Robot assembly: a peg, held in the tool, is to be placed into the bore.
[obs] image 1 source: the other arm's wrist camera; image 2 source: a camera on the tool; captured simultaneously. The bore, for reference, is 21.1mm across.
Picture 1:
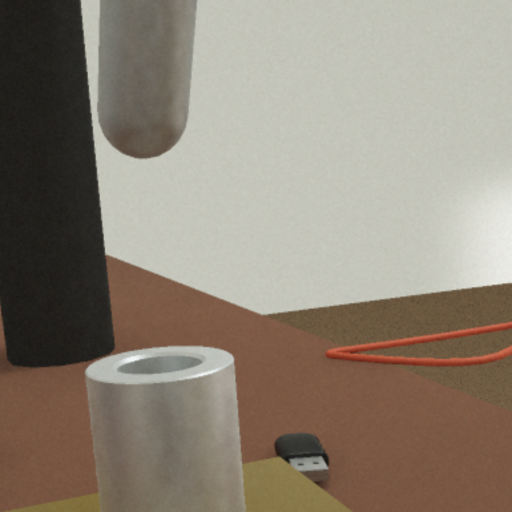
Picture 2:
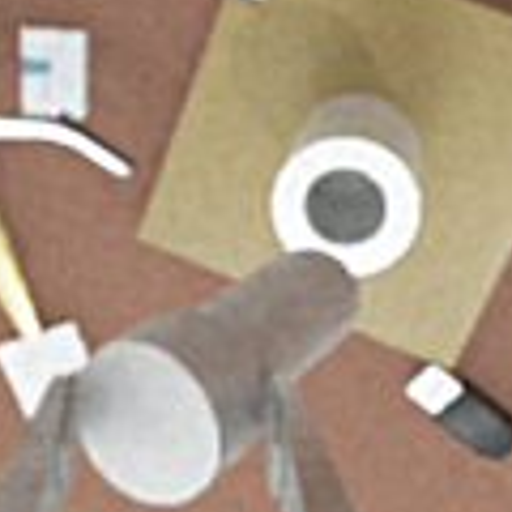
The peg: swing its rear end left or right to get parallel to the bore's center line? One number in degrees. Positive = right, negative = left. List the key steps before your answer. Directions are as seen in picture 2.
Leading end at x=328, y=282
50 mm back along its center line: x=214, y=368
If it were straight, that would be at x=304, y=395
The difference has a component of 94.0 px left
At about 5.95 px/mm, that's 94.0 / 5.95 = 15.8 mm
Its rear end leans asin(15.8 / 50) = 18° that way, so its leading end points right
So: 18
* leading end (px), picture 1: x=140, y=156
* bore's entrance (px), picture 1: x=159, y=362
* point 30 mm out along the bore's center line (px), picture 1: x=147, y=239
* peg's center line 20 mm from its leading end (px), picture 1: x=145, y=66
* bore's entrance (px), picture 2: x=344, y=208
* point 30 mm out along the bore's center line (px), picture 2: x=336, y=249
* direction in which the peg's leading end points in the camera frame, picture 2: [0.51, -0.21, 0.83]
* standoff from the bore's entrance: 49.3 mm
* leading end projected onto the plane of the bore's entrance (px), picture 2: x=344, y=208
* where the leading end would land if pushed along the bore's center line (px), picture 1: x=160, y=362
